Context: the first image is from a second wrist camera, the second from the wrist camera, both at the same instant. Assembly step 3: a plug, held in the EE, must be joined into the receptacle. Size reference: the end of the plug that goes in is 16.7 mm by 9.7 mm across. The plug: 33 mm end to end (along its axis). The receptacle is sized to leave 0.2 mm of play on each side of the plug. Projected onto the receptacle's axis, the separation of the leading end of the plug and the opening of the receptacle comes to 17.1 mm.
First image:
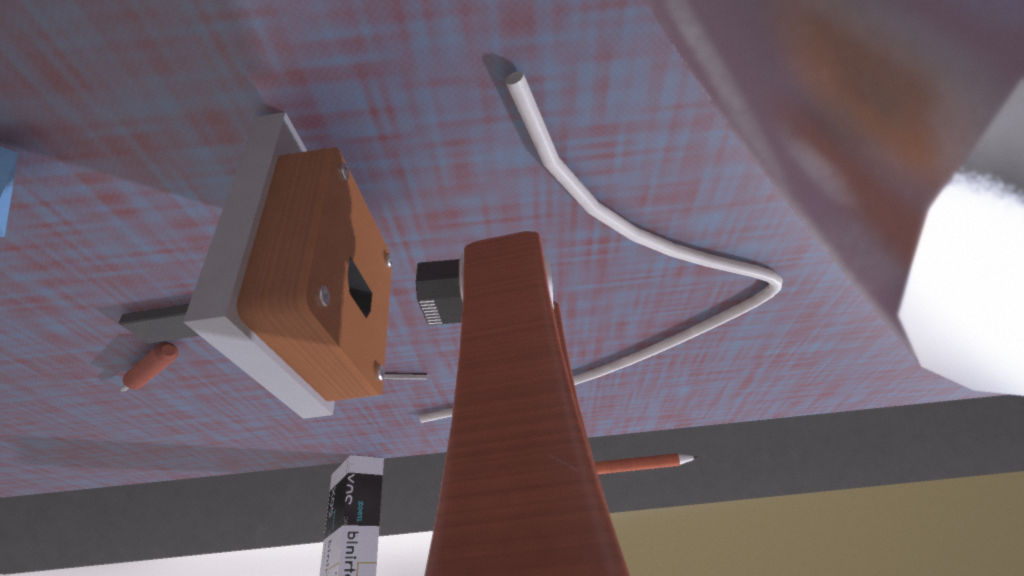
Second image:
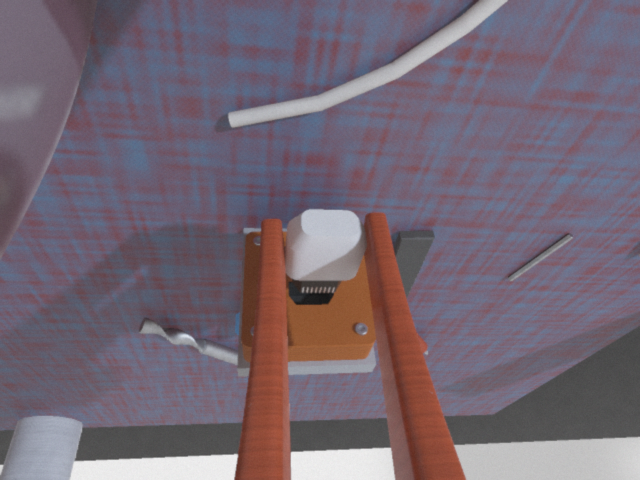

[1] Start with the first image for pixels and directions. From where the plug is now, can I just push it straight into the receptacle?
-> No. Swing the plug's rear end 2.8 degrees toward the top of the picture, pivoting on its leading end. Shift the plug 4.0 mm toward the top of the picture and 2.8 mm further from the camera. Then slide it straight in.

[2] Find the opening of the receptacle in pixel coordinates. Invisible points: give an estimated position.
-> (360, 290)

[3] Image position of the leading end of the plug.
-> (423, 297)

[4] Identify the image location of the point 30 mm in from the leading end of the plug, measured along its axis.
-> (540, 287)

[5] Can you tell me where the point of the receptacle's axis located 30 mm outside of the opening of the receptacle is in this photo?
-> (472, 275)

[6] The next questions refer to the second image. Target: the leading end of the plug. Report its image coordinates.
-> (316, 280)

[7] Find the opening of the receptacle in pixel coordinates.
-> (311, 292)

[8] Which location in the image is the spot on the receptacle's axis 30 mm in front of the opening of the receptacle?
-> (318, 246)

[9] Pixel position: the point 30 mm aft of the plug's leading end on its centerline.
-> (328, 228)

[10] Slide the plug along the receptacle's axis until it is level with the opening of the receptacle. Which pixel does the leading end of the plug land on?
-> (312, 304)

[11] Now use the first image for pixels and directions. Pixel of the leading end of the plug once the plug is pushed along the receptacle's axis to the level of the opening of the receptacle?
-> (358, 306)

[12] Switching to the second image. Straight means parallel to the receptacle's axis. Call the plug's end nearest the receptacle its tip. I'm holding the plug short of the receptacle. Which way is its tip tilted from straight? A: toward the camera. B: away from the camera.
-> B

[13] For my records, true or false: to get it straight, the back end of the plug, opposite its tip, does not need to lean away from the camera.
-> False
